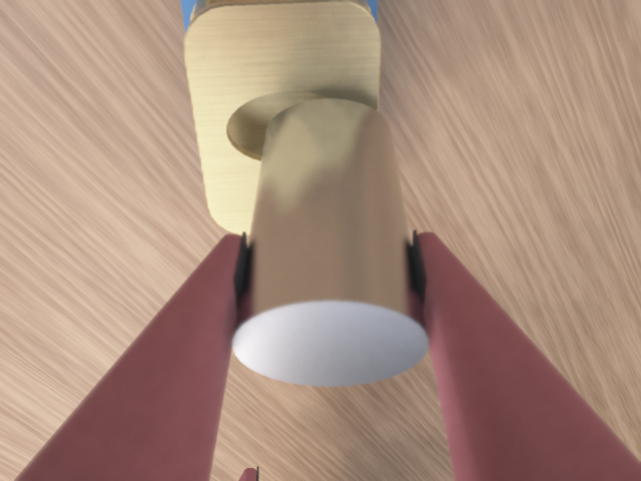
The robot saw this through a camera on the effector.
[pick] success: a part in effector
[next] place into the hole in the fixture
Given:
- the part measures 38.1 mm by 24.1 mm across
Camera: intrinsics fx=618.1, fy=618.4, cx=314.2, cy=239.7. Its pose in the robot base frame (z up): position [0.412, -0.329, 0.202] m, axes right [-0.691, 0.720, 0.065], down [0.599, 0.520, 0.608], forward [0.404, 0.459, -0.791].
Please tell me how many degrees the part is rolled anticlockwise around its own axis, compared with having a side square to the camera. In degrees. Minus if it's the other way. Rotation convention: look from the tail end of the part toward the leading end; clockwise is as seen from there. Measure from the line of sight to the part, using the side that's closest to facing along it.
0.0
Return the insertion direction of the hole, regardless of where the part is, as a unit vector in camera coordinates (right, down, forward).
[-0.06, -0.61, 0.79]
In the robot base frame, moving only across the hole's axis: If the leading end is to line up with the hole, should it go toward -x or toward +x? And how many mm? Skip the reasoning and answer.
+x, 8 mm
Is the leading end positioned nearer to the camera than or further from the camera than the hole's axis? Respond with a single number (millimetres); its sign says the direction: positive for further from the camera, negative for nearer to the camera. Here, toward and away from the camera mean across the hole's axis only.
1
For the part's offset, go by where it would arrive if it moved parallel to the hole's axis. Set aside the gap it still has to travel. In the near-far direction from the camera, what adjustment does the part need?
Move it nearer the camera.
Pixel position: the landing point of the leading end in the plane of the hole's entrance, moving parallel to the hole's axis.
x=327, y=128
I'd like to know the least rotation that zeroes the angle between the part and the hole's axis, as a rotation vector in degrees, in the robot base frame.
[-3, -3, 0]
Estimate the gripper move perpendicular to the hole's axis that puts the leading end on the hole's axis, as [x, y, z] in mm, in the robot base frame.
[8.0, -8.5, 0.0]
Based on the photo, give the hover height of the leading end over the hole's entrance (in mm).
5 mm
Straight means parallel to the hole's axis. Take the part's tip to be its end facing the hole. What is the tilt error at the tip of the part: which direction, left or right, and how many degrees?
Right, 4.5°
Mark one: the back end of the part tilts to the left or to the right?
left
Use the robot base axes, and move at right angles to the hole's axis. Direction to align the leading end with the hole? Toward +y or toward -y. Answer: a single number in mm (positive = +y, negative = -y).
-8
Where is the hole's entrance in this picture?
x=289, y=129
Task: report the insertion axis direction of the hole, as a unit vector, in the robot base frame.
[0.00, 0.00, -1.00]
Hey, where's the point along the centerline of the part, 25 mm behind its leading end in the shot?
x=328, y=179
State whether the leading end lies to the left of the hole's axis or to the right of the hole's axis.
Right
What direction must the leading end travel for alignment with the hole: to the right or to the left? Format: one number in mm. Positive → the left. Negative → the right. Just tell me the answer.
12
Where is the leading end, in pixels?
x=328, y=135
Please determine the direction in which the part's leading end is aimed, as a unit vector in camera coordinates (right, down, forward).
[0.01, -0.61, 0.79]
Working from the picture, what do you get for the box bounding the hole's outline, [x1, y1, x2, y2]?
[226, 91, 351, 164]
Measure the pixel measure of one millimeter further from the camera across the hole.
2.9
